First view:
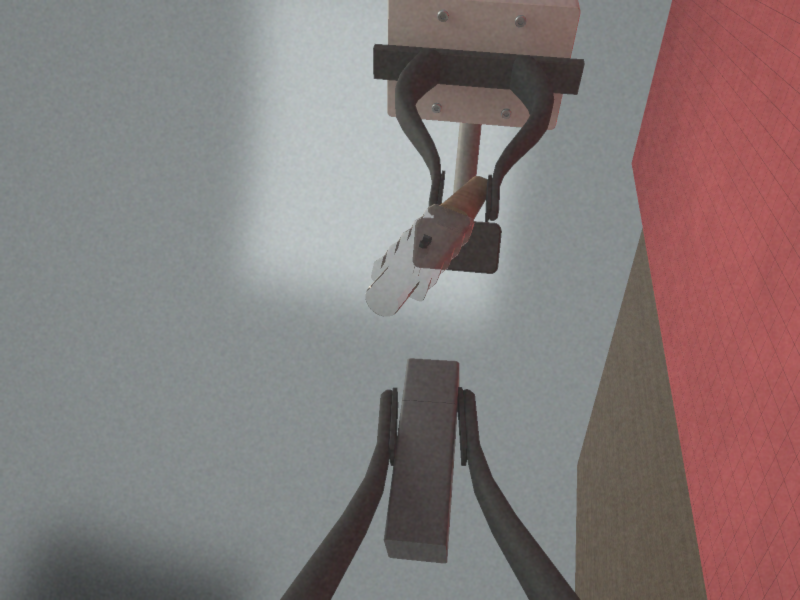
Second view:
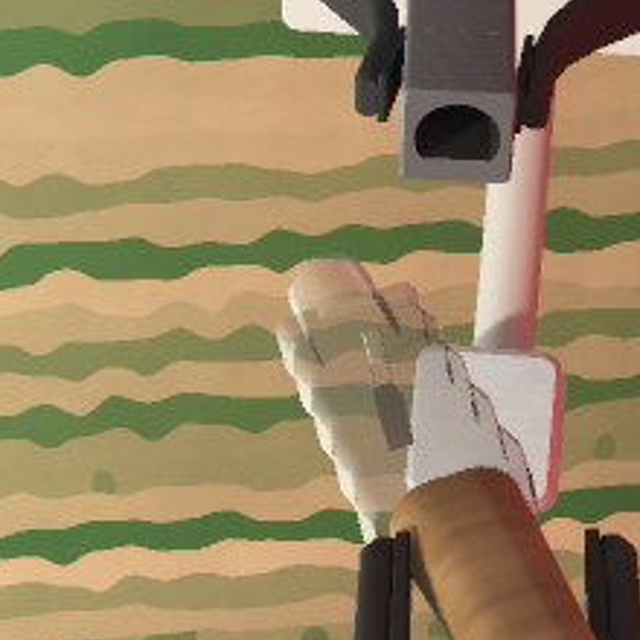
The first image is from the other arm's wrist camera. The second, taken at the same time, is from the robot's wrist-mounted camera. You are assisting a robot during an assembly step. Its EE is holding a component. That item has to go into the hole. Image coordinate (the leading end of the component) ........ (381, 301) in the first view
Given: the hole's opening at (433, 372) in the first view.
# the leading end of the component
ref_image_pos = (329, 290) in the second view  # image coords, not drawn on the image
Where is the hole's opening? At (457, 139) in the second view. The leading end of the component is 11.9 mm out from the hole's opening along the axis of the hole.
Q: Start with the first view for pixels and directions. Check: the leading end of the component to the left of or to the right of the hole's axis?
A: Left
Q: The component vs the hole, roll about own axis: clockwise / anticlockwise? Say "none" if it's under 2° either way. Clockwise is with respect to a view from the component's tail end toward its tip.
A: Anticlockwise
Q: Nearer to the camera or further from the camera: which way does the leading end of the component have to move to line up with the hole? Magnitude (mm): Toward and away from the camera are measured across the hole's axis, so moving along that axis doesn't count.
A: Further, 11.9 mm
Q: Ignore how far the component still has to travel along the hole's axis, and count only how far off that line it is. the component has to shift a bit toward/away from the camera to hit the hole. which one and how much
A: away, 11.9 mm
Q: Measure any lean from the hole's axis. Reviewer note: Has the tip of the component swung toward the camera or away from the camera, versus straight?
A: The tip has swung 18° toward the camera.
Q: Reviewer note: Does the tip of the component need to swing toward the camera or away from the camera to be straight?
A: The tip needs to swing 18° away from the camera.
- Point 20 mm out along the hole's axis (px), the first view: (439, 311)
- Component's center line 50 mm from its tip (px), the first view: (446, 225)
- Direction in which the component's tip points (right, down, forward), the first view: [-0.40, 0.48, -0.78]
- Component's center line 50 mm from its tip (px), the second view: (443, 492)
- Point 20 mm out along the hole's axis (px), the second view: (455, 252)
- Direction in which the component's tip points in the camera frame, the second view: [-0.25, -0.38, 0.89]
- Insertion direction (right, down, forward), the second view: [0.03, -0.68, 0.73]
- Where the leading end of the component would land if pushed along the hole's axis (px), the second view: (335, 224)
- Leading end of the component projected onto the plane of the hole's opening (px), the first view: (375, 339)
